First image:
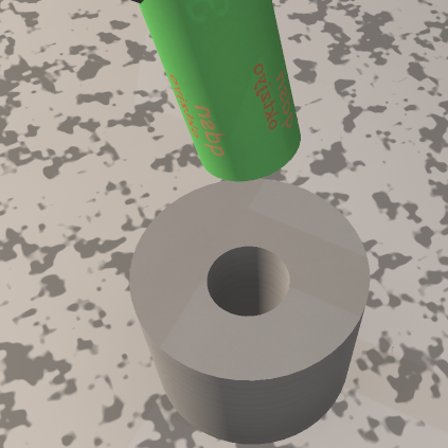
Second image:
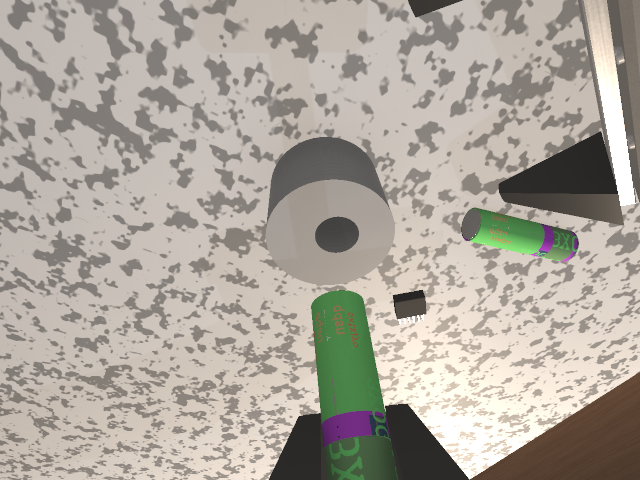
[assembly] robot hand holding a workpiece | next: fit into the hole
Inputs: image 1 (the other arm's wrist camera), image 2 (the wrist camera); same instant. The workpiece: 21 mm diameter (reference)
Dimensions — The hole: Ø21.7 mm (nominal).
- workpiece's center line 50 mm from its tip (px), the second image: (356, 441)
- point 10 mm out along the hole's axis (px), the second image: (338, 247)
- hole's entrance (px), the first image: (248, 280)
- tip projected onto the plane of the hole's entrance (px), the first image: (254, 268)

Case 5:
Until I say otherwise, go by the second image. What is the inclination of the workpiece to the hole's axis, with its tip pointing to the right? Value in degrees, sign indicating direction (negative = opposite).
-1

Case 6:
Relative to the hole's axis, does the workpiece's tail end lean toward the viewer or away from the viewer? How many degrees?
away, 13 degrees
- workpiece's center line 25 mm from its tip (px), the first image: (216, 34)
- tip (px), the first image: (250, 145)
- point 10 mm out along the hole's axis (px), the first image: (247, 258)
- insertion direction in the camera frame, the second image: [-0.05, -0.59, 0.80]
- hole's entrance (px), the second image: (337, 235)
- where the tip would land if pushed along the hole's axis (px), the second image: (329, 236)

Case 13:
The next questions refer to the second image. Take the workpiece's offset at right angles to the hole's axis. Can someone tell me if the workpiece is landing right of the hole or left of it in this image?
It's landing left of it.

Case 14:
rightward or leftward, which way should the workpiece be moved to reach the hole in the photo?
rightward

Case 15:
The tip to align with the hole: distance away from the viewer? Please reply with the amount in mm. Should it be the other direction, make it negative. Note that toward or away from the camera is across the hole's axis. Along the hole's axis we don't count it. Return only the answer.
0

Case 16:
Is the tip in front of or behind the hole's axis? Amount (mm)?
0 mm
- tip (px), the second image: (337, 304)

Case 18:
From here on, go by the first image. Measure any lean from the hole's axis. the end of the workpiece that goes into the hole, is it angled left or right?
right

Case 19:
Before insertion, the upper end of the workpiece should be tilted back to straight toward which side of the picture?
Right

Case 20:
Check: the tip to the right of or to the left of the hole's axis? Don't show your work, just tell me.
right

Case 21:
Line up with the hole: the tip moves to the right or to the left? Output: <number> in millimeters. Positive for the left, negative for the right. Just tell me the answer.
2

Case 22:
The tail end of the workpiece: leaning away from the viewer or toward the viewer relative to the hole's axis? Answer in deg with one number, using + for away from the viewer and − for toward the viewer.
5
